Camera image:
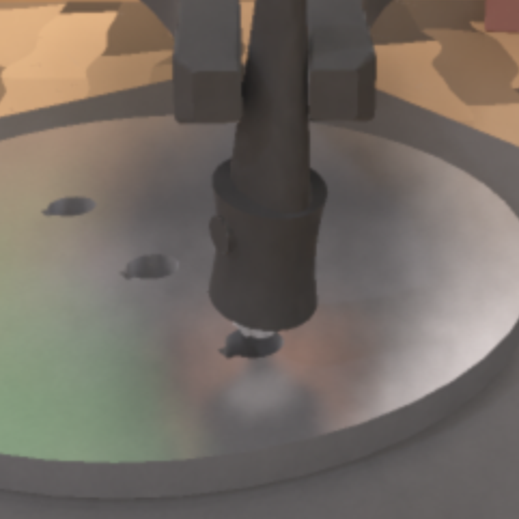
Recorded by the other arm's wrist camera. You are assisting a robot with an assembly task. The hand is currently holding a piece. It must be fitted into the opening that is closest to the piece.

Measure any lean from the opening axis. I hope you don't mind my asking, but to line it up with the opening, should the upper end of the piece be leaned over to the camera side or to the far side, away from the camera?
Far side
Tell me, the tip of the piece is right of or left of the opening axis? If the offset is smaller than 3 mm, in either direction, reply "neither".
neither
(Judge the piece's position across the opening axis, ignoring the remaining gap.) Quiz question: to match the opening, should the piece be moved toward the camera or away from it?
Away from it
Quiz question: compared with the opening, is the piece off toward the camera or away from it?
Toward it
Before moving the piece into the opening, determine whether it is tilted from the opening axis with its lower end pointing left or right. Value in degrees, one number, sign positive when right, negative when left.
-3.6
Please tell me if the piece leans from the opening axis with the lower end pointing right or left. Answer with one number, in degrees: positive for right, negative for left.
-3.6
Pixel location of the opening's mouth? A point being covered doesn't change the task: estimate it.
(254, 342)
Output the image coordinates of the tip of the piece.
(260, 328)
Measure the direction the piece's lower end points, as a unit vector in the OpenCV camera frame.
[-0.08, 0.86, 0.50]
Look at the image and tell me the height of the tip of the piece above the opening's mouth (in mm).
2.6 mm
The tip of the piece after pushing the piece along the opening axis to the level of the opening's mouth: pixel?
(261, 346)
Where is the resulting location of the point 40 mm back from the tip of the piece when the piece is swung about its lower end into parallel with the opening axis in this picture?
(254, 4)
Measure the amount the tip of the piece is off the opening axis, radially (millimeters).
1.4 mm
